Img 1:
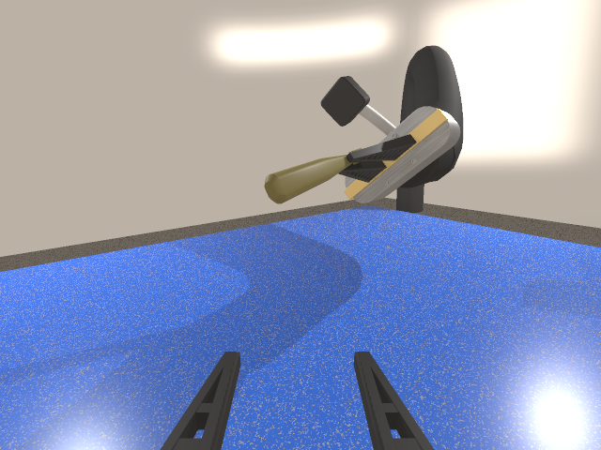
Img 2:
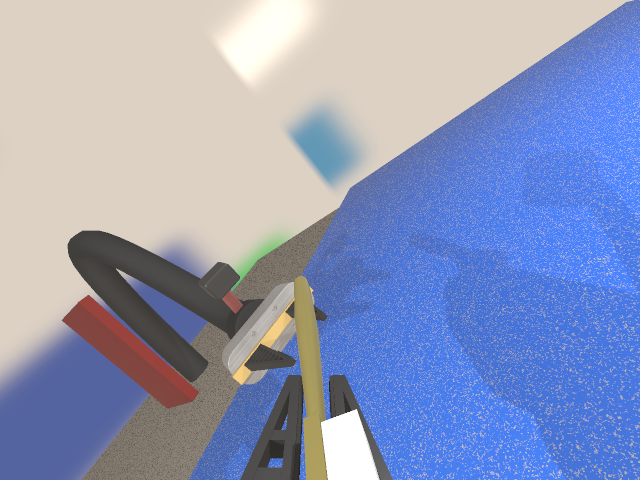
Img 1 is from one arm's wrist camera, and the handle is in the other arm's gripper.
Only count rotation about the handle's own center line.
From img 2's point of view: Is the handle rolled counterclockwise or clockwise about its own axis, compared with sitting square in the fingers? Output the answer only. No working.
Counterclockwise
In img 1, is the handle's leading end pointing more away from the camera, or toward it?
Toward
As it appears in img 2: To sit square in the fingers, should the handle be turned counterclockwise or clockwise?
Clockwise
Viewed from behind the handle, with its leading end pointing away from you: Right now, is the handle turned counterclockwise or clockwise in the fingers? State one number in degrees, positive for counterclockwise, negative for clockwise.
19
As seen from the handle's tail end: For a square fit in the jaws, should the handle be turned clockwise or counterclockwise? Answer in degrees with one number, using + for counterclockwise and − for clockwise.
-19
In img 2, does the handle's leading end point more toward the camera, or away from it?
Away
